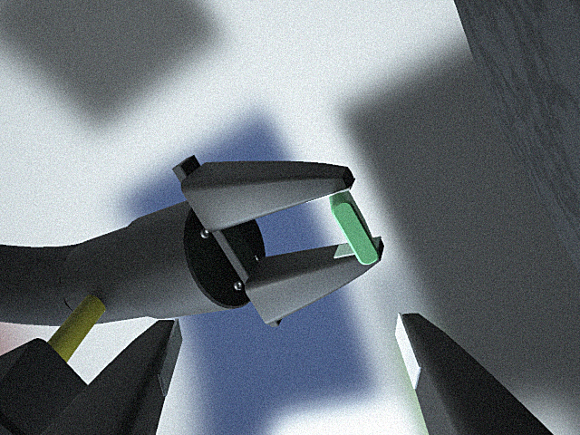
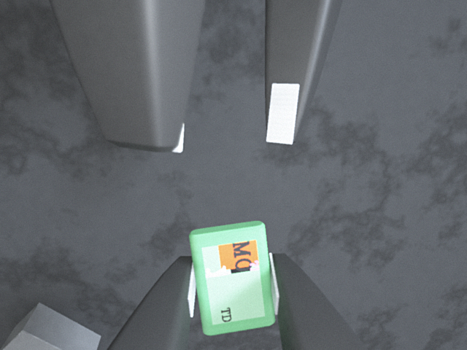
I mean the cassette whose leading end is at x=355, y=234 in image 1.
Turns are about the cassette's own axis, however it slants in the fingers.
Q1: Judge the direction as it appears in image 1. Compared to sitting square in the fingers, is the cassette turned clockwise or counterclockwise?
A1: Counterclockwise
